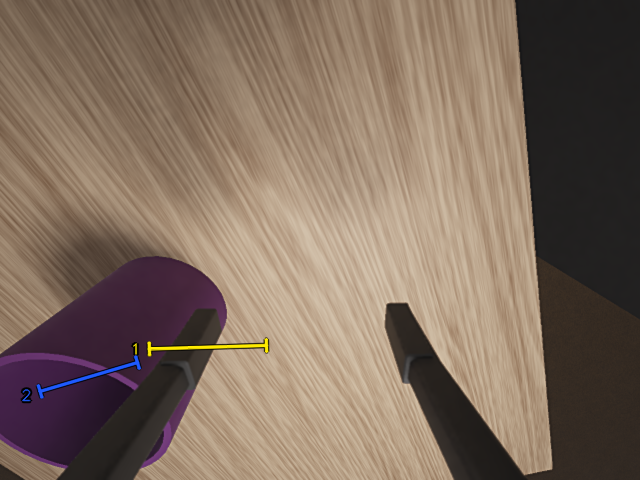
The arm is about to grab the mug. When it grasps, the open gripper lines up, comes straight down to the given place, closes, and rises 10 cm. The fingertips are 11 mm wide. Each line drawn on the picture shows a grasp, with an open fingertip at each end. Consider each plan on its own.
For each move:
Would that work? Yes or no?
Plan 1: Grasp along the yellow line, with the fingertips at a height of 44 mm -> Yes
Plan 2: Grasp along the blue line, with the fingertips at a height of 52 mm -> Yes
